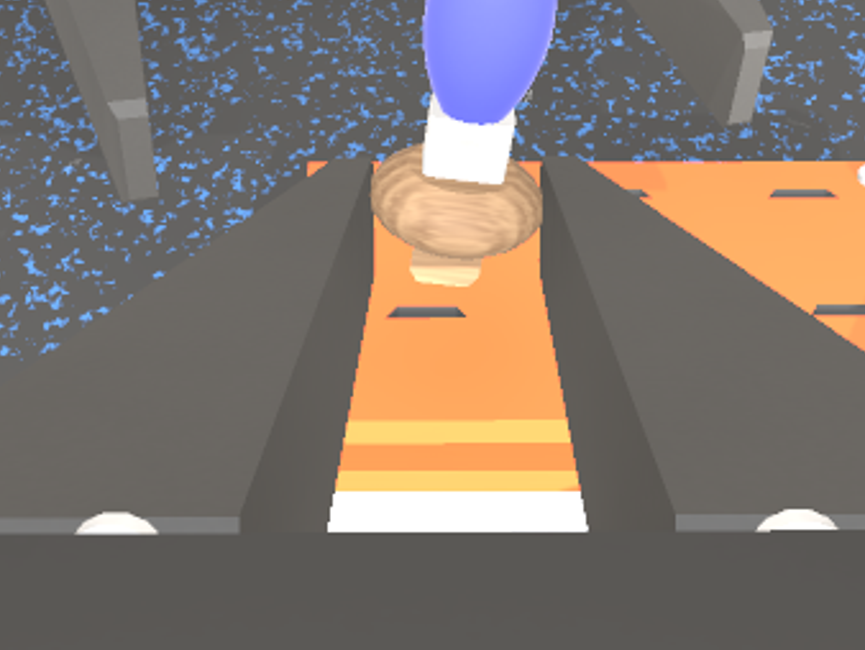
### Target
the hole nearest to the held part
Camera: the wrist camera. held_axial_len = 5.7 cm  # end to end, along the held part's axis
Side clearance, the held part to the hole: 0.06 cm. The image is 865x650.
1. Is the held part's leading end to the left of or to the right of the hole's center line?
Right
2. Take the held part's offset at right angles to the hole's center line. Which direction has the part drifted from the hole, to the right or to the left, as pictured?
It has drifted to the right.
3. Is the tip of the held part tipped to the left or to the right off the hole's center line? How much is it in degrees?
Left, 8.3°
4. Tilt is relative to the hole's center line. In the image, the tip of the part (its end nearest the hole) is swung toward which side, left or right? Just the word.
left
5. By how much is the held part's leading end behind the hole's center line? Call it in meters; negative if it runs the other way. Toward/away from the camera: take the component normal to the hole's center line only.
-0.0007
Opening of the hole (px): [426, 311]
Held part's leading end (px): [442, 281]
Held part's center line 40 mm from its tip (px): [484, 42]
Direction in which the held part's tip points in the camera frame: [-0.15, 0.82, 0.55]
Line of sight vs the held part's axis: 50.6°
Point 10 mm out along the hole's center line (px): [425, 258]
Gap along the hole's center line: 0.0063 m
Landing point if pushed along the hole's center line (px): [442, 314]
